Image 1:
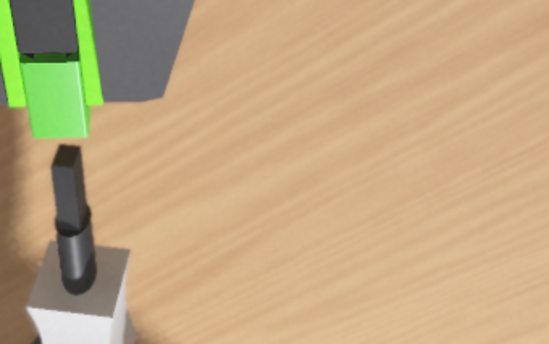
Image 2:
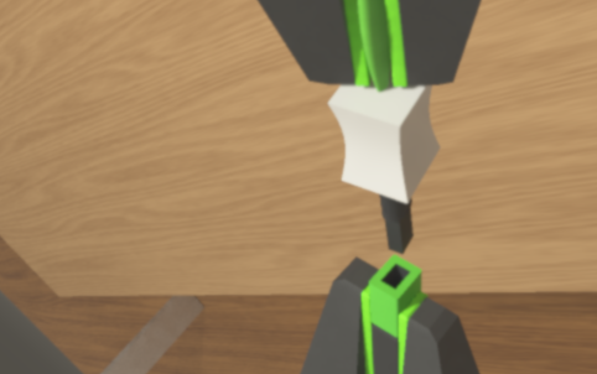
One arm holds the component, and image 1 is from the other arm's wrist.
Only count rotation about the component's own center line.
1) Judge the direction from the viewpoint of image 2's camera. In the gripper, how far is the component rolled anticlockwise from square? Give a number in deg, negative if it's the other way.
-22
